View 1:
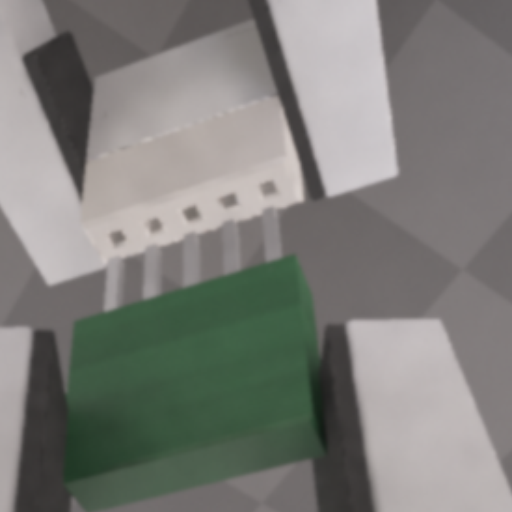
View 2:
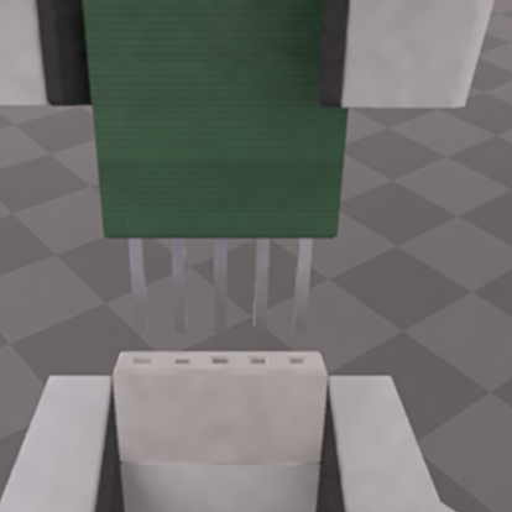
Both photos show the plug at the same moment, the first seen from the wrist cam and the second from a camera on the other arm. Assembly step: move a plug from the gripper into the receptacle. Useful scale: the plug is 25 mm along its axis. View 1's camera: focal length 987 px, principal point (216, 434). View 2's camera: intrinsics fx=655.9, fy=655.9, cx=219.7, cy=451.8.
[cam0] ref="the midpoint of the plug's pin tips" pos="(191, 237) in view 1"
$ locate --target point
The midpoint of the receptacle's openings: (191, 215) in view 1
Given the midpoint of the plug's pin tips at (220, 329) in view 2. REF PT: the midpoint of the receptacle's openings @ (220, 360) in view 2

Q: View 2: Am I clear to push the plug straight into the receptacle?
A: Yes. It's lined up and straight, so guide it straight in.
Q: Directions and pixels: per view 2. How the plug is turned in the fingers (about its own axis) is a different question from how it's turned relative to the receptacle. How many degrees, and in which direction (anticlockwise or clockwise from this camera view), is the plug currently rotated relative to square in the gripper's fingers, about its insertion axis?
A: 21.2°, anticlockwise
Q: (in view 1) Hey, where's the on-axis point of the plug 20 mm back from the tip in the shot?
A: (192, 418)
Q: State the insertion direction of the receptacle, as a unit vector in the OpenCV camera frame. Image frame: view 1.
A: [-0.02, -0.77, 0.63]
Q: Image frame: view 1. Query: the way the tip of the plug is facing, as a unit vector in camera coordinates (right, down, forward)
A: [-0.02, -0.77, 0.63]
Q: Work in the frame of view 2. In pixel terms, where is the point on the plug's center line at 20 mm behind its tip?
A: (220, 68)
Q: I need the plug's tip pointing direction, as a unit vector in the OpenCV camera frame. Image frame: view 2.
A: [0.00, 0.86, 0.51]
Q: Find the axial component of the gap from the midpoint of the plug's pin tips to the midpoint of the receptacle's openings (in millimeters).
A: 2.8 mm
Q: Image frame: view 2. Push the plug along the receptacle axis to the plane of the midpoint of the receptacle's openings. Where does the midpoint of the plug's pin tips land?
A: (220, 359)
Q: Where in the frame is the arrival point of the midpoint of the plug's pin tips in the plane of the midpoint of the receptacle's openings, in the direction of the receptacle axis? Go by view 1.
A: (191, 216)
